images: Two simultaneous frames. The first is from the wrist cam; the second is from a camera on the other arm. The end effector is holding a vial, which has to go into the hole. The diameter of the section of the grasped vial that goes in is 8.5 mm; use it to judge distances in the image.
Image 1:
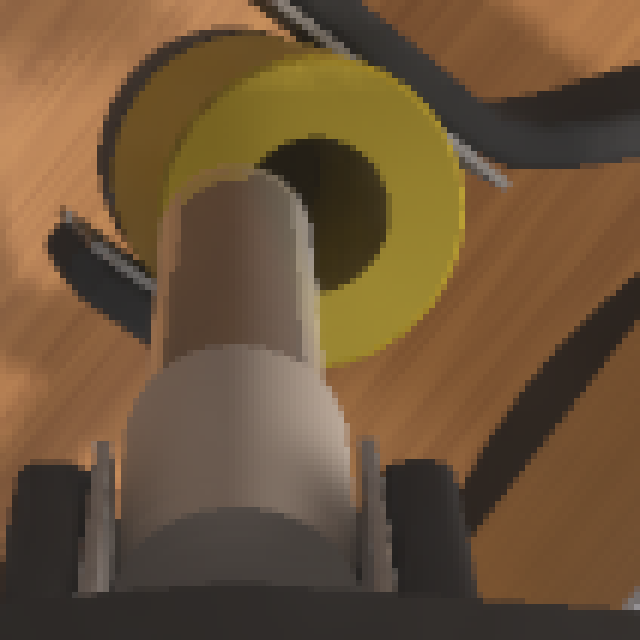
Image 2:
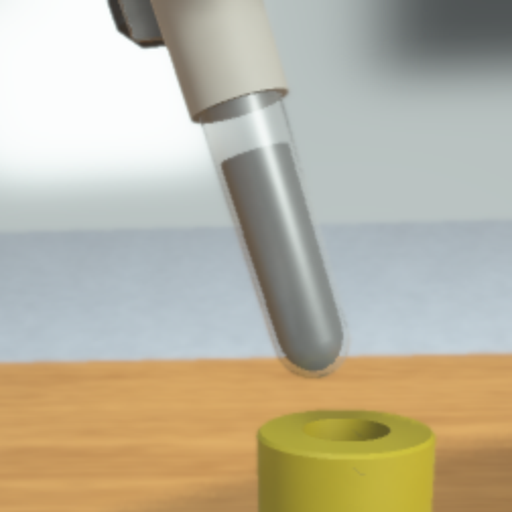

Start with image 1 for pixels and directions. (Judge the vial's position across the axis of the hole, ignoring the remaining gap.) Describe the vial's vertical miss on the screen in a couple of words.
Too far up

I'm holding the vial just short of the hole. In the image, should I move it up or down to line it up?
down

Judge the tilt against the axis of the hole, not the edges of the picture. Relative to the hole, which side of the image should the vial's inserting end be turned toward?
Left

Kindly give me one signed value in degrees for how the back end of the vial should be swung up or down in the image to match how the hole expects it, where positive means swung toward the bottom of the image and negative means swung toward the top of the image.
-14°

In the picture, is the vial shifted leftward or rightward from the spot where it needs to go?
It's shifted leftward.

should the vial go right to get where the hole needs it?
yes
